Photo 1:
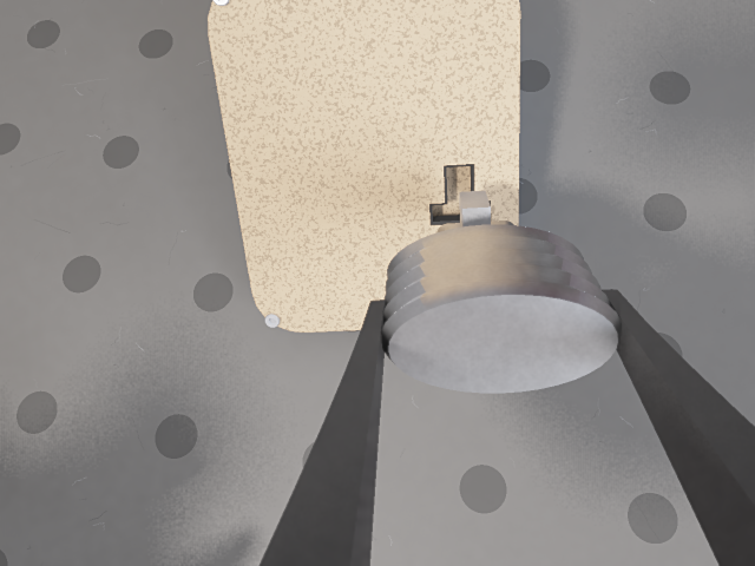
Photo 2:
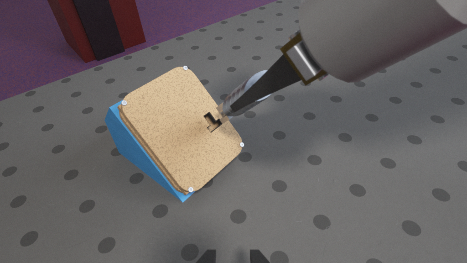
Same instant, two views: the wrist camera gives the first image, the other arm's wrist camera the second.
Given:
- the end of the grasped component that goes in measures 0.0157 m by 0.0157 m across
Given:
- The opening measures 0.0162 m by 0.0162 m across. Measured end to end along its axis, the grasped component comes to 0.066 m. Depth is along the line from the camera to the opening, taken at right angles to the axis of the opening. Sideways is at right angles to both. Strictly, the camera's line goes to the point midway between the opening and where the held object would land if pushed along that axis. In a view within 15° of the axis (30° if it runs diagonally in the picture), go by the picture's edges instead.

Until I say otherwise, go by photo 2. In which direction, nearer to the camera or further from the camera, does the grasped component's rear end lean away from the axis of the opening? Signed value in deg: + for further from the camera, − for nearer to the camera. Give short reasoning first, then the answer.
If it were straight, the grasped component would be seen about 33° from end-on
It's seen about 33° from end-on
Its rear end leans 33 - 33 = 0°
Answer: 0

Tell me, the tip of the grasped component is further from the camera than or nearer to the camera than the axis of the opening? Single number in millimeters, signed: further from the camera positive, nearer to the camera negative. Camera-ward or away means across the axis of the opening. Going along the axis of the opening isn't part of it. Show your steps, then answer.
Photo 2: tip at (222, 113), opening at (211, 121)
Photo 1: tip at (472, 219), opening at (459, 194)
Let g be the gap along the axis, d the offset away from photo 2's camera, and s the offset downward in photo 2
s ≈ 0.1 mm
In photo 2 it looks 12.9 mm out along the axis: 0.51 g + 0.86 d = 12.9
In photo 1 it looks 2.0 mm across the axis (right is positive): 0.98 d - 0.18 s = 2.0
Solving: g = 21.8 mm, d = 2.1 mm
Answer: 2.1

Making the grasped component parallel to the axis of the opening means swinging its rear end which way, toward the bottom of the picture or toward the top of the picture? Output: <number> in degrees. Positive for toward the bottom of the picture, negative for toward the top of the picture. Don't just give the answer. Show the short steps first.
Tip at (222, 113)
10 mm back along its center line: (227, 109)
If it were straight, that would be at (227, 109)
The difference has a component of 0.0 px toward the bottom of the picture
At about 1.1 px/mm, that's 0.0 / 1.1 = 0.0 mm
Its rear end leans asin(0.0 / 10) = 0° that way
Answer: 0

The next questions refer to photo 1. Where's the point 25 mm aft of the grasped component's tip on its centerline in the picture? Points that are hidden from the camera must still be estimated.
(480, 255)

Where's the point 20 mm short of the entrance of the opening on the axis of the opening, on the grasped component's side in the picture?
(464, 217)

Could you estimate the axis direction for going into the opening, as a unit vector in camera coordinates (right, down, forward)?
[0.05, -0.41, 0.91]

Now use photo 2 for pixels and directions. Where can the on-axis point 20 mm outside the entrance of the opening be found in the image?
(220, 114)

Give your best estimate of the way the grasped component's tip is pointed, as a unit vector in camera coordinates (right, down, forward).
[-0.47, 0.26, 0.84]

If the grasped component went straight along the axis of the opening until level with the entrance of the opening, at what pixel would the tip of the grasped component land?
(213, 120)

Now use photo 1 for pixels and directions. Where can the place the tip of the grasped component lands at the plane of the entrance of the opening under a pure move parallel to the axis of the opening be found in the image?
(466, 194)

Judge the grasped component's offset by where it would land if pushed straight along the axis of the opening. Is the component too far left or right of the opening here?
right

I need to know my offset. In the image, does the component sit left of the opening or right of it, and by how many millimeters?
Right of it, 2.0 mm
